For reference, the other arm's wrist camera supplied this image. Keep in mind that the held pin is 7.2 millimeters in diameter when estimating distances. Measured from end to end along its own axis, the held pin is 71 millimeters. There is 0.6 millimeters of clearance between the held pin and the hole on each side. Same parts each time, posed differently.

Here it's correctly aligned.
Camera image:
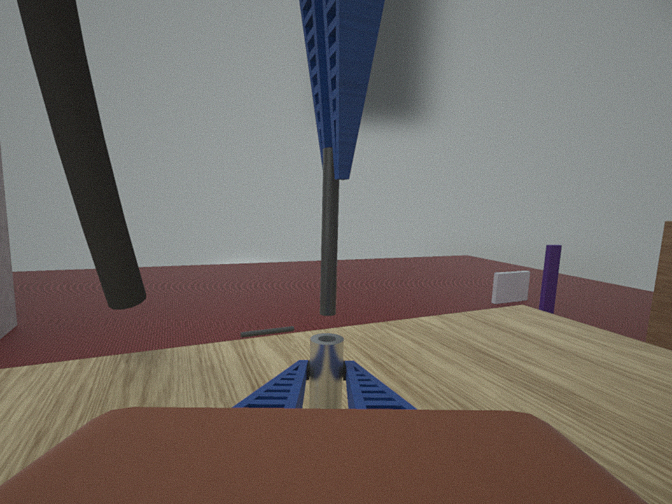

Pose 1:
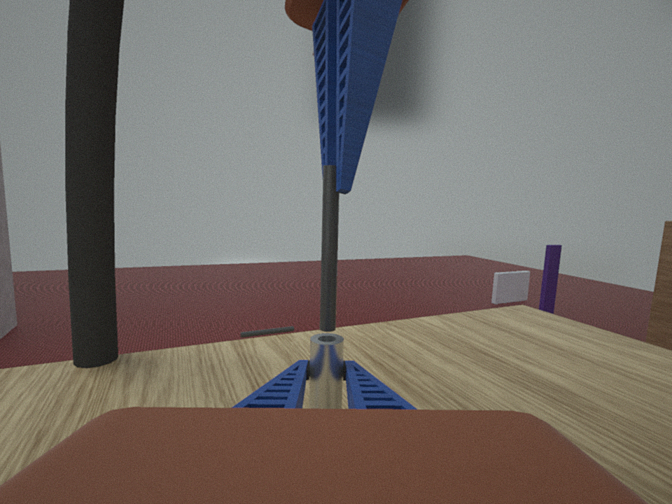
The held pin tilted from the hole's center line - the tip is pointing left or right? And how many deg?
0.0°
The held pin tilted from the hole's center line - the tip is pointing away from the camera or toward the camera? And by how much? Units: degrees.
0.0°
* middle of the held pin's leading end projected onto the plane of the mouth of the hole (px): (327, 338)

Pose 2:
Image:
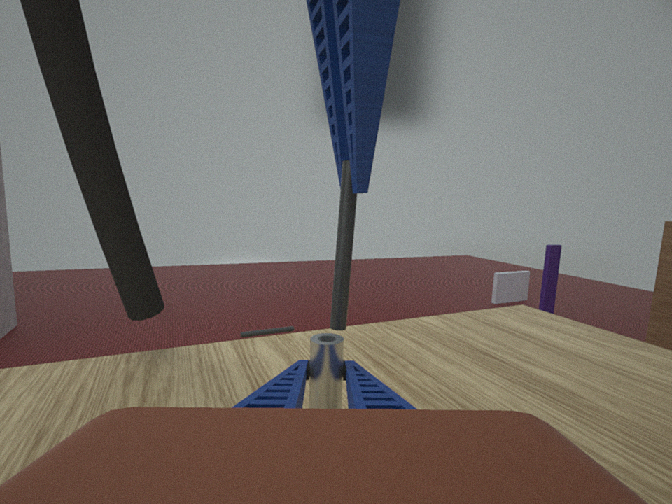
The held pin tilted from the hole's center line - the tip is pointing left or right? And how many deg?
left, 2.9°
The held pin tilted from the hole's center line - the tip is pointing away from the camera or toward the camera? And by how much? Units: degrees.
toward, 0.6°
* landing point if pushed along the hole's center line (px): (337, 341)

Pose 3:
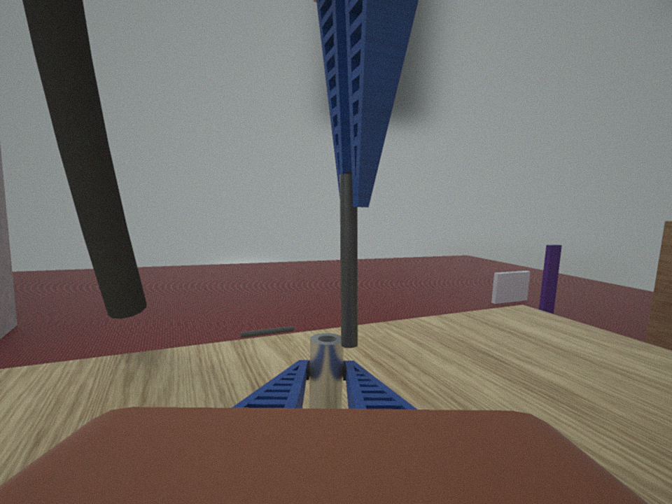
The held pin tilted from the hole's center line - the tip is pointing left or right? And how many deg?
right, 2.1°
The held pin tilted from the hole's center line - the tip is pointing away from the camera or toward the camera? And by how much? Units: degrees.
away, 0.7°
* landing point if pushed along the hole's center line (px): (349, 345)

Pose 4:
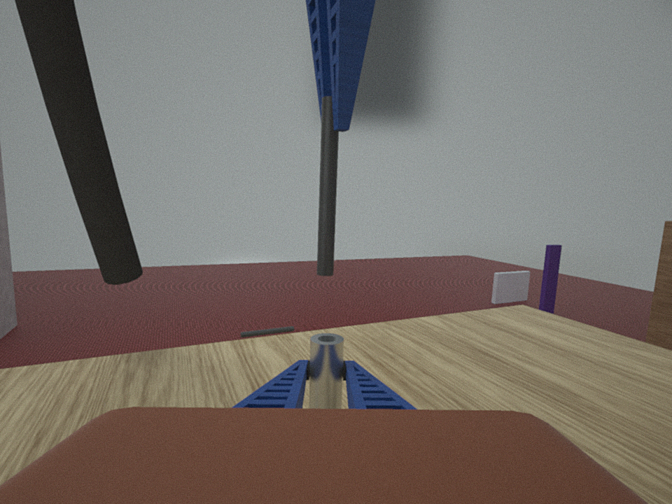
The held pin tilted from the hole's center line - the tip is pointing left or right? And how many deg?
left, 0.6°
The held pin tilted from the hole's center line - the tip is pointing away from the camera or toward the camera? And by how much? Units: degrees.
away, 1.9°
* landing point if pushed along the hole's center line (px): (323, 341)

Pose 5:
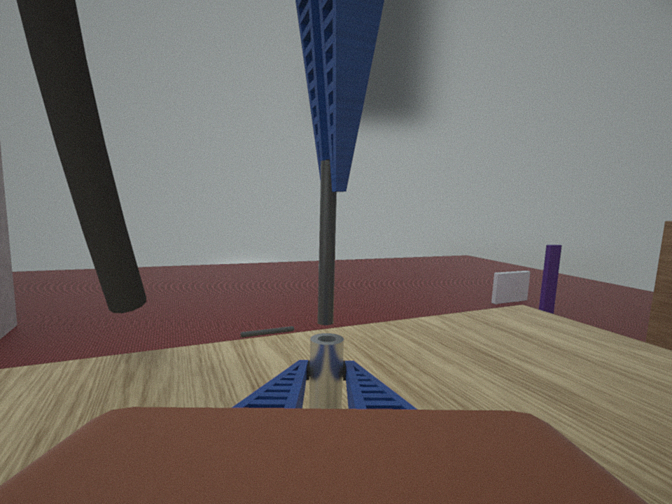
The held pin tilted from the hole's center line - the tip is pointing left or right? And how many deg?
0.0°
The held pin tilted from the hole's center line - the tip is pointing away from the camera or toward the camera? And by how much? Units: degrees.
0.0°
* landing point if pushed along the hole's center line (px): (325, 336)

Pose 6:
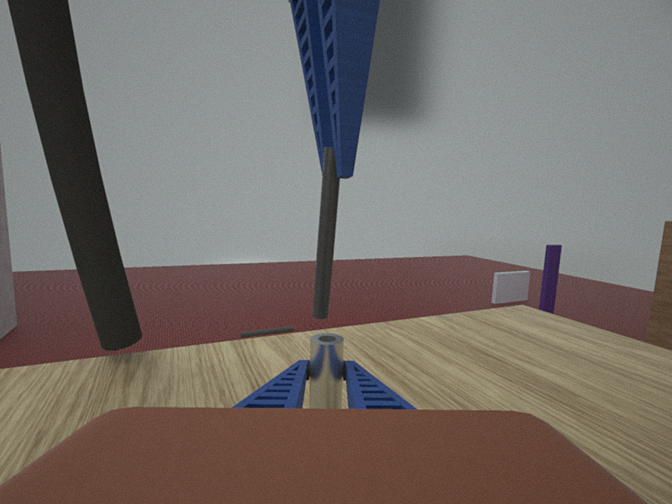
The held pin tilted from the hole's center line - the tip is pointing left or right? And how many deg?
left, 3.1°
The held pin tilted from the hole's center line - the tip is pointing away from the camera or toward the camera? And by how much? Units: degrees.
away, 8.2°
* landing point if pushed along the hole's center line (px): (319, 339)

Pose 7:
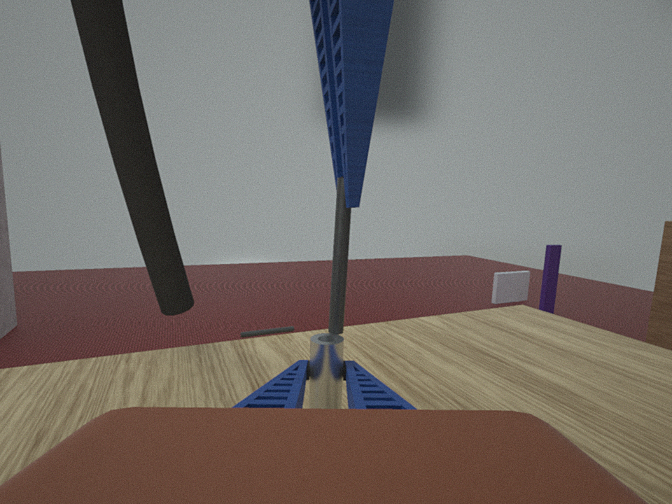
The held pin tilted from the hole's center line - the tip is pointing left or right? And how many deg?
left, 2.0°
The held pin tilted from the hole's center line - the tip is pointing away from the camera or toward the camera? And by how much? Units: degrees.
away, 0.1°
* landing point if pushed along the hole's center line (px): (335, 332)
